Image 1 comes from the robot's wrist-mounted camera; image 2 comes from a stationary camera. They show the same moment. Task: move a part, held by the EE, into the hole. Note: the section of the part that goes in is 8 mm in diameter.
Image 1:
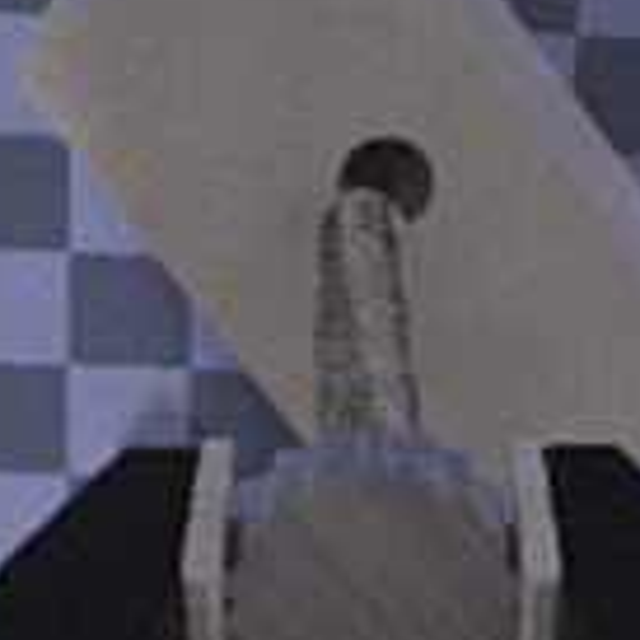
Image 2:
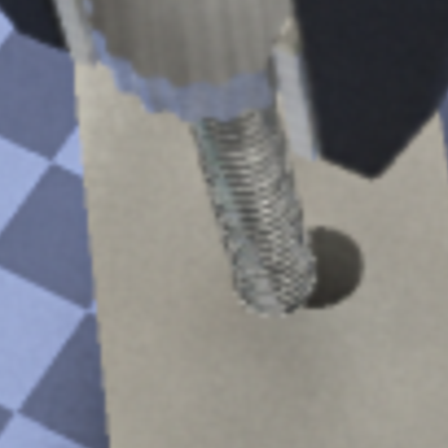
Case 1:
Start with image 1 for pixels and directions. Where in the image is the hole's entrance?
(386, 182)

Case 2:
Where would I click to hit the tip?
(360, 226)

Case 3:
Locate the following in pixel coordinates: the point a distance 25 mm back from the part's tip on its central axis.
(364, 364)

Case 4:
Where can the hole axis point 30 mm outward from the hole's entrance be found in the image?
(389, 329)

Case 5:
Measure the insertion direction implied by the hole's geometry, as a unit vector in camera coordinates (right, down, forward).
[-0.02, -0.23, 0.97]

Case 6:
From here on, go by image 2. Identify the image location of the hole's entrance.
(317, 267)

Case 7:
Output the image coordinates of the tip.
(275, 282)

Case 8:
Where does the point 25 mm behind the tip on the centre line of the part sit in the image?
(245, 159)

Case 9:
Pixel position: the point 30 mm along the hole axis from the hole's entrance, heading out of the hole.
(286, 103)

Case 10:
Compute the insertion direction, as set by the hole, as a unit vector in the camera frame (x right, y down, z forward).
[0.09, 0.54, 0.83]

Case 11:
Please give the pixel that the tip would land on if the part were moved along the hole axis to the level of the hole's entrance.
(276, 288)

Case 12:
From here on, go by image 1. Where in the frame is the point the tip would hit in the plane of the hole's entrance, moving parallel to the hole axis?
(360, 220)

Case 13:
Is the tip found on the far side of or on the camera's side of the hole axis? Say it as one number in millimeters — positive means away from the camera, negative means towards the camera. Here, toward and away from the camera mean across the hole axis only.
3.7

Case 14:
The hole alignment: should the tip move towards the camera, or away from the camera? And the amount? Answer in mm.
3.7 mm towards

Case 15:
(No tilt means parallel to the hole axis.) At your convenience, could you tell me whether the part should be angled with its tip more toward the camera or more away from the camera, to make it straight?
Away

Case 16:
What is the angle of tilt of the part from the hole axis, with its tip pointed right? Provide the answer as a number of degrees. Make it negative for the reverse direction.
-1.1

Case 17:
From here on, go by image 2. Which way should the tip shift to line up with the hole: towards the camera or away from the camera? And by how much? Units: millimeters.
1.4 mm away

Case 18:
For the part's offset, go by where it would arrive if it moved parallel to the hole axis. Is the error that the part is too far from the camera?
No

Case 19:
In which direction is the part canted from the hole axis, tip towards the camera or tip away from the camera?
away

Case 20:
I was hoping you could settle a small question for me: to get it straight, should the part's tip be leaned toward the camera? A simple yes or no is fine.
Yes
